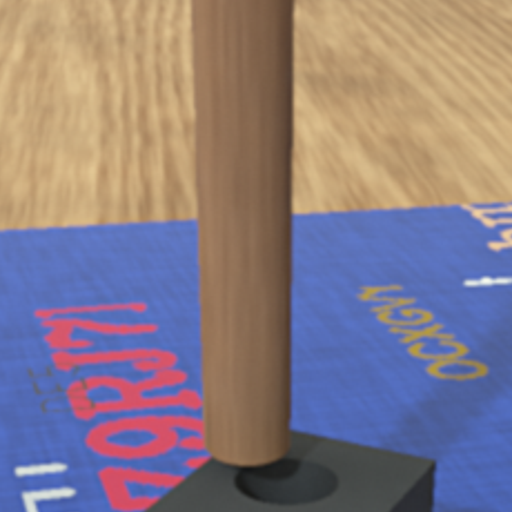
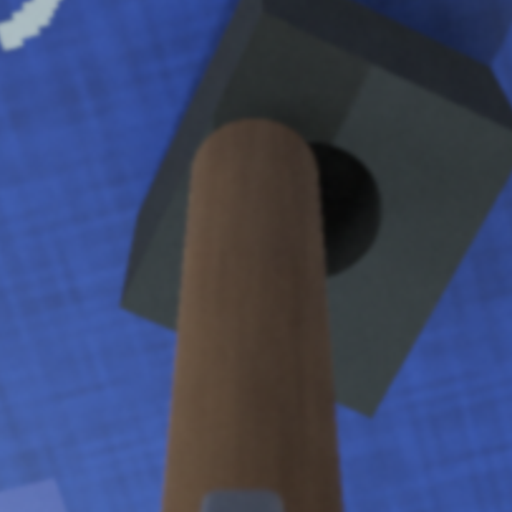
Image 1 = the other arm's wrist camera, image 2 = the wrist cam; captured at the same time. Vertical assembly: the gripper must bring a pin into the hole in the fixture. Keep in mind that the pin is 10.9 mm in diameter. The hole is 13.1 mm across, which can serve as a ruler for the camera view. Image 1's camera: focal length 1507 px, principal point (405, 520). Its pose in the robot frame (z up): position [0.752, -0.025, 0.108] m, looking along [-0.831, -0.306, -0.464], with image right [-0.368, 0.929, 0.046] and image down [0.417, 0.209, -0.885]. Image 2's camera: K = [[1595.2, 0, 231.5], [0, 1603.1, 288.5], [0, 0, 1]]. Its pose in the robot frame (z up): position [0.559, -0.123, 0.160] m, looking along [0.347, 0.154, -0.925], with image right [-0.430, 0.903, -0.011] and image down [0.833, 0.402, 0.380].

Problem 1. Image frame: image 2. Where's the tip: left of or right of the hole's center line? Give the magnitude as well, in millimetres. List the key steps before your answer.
Tip at (254, 177), hole at (309, 211)
Gap along the axis ≈ 3.2 mm
Pushed straight in, it lands at (254, 165)
Its miss has a component of 52.3 px left
Scale that way ≈ 11.28 px/mm
Offset = 52.3 / 11.28 = 4.6 mm
Answer: Left, 4.6 mm

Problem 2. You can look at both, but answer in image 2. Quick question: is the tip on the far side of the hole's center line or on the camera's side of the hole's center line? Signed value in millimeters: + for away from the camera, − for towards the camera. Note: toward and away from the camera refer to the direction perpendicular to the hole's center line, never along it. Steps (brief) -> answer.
Image 2: tip at (254, 177), hole at (309, 211)
Image 1: tip at (247, 442), hole at (286, 481)
Let g be the gap along the axis, d the offset away from image 2's camera, and s the offset to the right in image 2
s ≈ -4.6 mm
In image 2 it looks -3.4 mm out along the axis: 0.34 g + 0.94 d + 0.05 s = -3.4
In image 1 it looks 4.8 mm out along the axis: 0.9 g - 0.44 d + 0.03 s = 4.8
Solving: g = 3.3 mm, d = -4.6 mm
Answer: -4.6

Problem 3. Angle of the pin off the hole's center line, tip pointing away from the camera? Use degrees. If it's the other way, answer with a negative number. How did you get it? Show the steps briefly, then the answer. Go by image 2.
Tip at (254, 177)
30 mm back along its center line: (253, 353)
If it were straight, that would be at (255, 315)
The difference has a component of 38.9 px away from the camera
At about 13.26 px/mm, that's 38.9 / 13.26 = 2.9 mm
Its tail end leans asin(2.9 / 30) = 6° that way, so its tip points towards the camera
Answer: -6

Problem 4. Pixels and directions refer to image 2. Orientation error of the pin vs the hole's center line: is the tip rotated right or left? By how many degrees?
Right, 1°
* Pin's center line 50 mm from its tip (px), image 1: (243, 39)
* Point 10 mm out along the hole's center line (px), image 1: (287, 407)
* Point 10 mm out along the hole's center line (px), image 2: (313, 252)
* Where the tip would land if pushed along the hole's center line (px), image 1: (247, 465)

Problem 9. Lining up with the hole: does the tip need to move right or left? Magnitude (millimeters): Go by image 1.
Right, 4.9 mm

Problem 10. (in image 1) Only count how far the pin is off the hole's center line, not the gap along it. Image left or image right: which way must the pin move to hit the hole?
Image right
